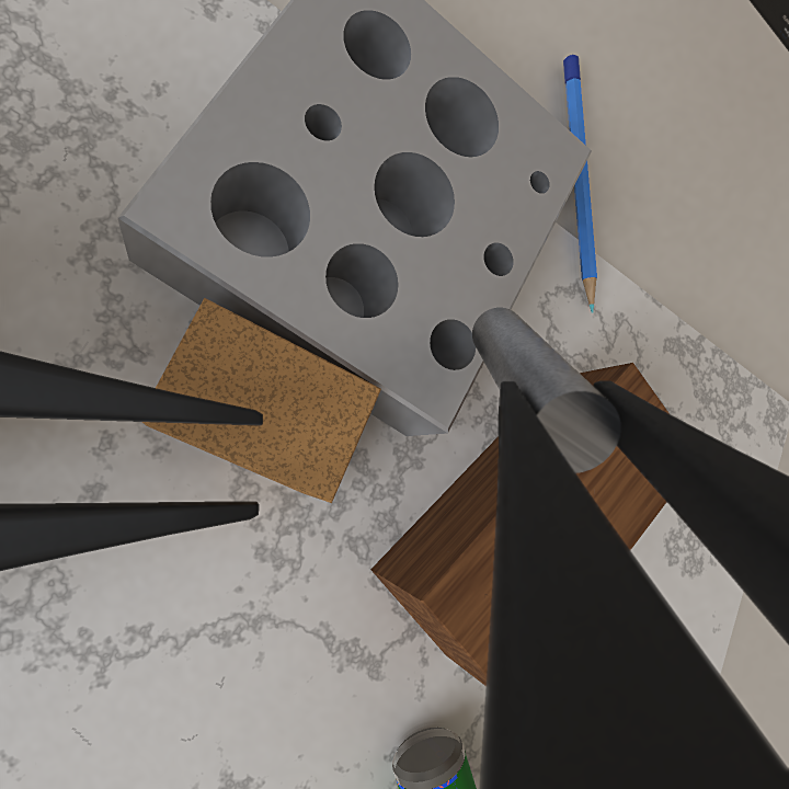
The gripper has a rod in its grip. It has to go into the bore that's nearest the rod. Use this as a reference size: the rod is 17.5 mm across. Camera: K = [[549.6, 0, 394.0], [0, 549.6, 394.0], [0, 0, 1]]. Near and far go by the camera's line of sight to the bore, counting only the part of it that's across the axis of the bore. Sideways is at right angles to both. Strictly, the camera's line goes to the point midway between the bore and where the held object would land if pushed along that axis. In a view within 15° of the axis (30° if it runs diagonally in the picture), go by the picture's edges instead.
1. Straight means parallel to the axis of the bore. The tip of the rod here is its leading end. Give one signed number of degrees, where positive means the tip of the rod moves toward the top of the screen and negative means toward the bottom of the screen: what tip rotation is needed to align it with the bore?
-16

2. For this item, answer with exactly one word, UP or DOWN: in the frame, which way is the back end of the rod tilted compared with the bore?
DOWN

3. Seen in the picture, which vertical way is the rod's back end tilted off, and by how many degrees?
Down, 16°

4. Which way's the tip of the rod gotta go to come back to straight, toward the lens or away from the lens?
Toward

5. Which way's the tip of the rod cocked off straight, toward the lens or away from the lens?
Away

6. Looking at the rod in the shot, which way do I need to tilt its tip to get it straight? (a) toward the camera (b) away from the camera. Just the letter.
a

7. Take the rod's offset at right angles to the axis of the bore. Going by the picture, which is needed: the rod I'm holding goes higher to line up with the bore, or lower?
higher

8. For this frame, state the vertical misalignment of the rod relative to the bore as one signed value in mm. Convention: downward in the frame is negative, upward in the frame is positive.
-1.9 mm

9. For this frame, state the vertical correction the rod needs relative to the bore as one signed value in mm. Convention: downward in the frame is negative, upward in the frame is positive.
+1.9 mm

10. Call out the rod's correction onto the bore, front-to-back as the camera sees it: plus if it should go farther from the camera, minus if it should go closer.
-5.1 mm

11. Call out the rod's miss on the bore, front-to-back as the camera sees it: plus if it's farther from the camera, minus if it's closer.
+5.1 mm
